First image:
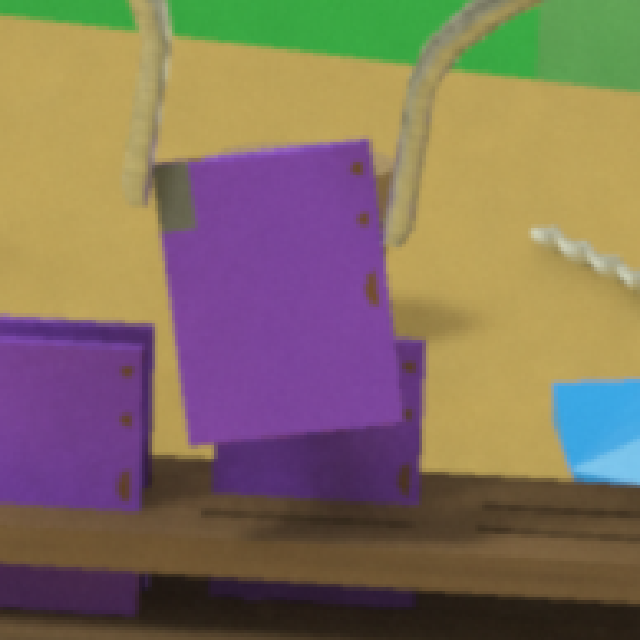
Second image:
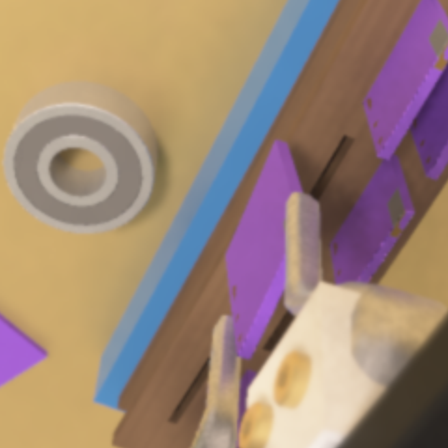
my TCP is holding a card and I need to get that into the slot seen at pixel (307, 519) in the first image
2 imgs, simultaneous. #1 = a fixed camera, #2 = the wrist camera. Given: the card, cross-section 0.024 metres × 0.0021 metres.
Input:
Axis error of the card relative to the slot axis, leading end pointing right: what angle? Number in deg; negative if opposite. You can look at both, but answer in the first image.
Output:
9
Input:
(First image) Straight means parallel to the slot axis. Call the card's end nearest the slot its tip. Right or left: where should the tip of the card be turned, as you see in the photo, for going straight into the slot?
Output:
left
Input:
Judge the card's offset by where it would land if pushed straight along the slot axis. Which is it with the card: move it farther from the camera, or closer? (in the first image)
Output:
Move it farther from the camera, 14.2 mm.
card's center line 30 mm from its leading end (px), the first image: (262, 170)
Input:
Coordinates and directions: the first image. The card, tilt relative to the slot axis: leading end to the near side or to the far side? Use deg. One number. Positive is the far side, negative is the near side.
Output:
-1
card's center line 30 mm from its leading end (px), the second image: (272, 287)
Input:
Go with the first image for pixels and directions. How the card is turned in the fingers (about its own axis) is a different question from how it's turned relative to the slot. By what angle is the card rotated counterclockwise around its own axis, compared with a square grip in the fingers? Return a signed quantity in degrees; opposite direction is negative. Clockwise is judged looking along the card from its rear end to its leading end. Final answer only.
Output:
0
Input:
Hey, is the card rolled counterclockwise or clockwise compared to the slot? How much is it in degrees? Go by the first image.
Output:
counterclockwise, 3 degrees
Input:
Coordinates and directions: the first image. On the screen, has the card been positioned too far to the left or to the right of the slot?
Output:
It has been positioned too far to the left.
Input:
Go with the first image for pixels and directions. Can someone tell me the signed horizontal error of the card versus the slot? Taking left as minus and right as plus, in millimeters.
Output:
-1.6 mm
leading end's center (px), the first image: (296, 433)
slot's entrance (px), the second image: (320, 186)
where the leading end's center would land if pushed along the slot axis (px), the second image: (254, 158)
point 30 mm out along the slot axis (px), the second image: (334, 283)
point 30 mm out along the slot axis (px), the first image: (317, 264)
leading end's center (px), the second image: (255, 200)
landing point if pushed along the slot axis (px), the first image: (292, 554)
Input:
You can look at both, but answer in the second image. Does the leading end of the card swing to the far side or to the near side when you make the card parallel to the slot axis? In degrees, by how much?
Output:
near side, 8 degrees
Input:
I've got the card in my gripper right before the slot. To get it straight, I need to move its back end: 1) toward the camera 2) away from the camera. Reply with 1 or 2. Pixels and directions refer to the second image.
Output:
2
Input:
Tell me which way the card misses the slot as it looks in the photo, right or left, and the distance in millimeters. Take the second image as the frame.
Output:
Left, 12.1 millimeters
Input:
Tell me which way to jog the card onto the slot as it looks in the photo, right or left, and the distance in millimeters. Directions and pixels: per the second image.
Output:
Right, 12.1 millimeters
